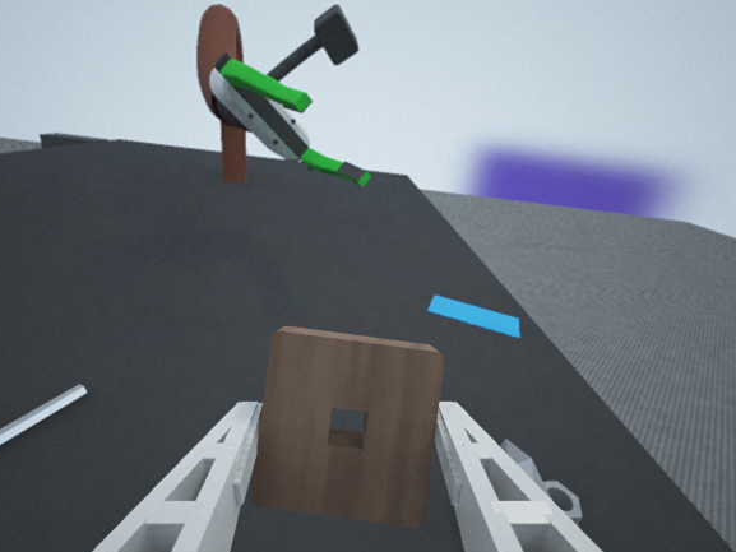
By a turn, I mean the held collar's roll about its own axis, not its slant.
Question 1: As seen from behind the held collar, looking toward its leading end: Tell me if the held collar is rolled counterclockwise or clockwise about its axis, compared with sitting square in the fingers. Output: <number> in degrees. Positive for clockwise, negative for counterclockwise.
8
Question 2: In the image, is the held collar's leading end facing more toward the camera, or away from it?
Away
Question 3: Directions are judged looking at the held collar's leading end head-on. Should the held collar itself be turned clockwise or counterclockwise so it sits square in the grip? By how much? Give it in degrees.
Clockwise, 8 degrees
